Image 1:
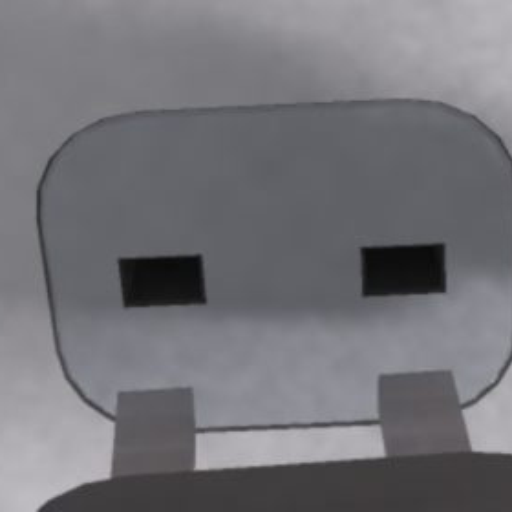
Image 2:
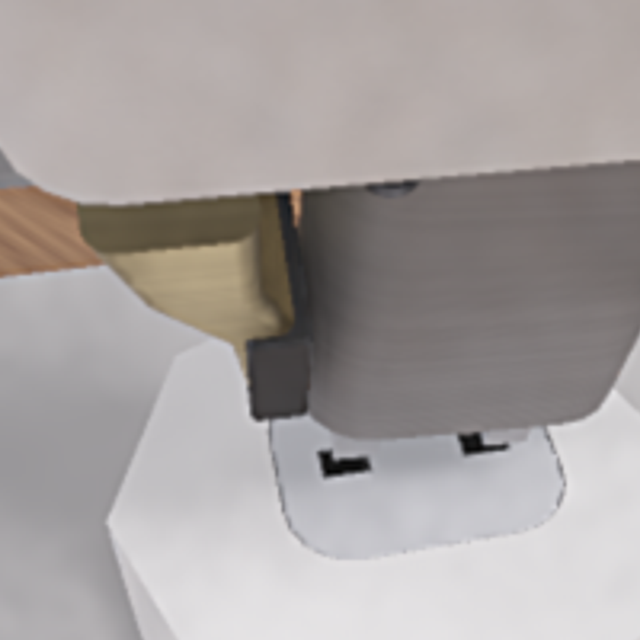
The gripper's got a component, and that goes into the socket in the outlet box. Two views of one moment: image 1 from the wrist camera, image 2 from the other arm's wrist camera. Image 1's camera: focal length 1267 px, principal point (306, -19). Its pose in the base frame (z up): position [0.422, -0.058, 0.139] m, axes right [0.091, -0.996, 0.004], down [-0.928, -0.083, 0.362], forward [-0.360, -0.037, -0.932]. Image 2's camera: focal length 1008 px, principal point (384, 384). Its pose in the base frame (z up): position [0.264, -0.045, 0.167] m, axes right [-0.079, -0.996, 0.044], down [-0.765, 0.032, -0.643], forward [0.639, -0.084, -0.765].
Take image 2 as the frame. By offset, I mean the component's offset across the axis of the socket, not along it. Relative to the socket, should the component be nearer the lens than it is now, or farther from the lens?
Farther

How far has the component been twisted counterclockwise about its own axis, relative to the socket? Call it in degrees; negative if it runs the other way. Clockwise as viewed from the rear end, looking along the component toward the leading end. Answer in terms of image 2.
-2

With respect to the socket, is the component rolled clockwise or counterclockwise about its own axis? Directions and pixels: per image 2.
Clockwise

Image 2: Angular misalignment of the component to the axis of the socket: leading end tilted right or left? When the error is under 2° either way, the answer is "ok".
Left

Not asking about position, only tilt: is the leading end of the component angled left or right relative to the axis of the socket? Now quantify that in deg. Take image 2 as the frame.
Left, 5°

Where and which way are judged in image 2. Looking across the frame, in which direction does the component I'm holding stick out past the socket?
To the right.

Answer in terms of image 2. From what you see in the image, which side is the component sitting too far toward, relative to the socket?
The right

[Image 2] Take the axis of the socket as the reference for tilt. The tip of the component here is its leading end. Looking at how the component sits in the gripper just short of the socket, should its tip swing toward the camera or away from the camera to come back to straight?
Its tip should swing 2° toward the camera.

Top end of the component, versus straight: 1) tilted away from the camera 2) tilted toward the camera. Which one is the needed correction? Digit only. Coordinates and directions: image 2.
1
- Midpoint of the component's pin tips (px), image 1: (286, 394)
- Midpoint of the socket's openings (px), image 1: (282, 275)
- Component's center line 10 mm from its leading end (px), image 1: (293, 485)
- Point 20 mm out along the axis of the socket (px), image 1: (279, 427)
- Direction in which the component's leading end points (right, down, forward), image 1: [-0.08, -0.42, 0.90]
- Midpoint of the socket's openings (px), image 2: (414, 450)
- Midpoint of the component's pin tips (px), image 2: (428, 440)
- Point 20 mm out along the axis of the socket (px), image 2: (424, 365)
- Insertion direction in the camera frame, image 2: [-0.04, 0.64, 0.76]
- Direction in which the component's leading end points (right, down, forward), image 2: [-0.12, 0.60, 0.79]
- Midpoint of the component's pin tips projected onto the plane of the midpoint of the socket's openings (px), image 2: (423, 478)
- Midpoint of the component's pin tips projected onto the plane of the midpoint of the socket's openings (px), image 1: (287, 325)

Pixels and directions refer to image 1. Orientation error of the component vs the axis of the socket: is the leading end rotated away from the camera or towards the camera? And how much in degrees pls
Towards, 4°

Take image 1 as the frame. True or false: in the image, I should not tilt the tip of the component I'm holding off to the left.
True

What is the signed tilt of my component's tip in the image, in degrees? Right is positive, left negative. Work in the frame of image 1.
-4°
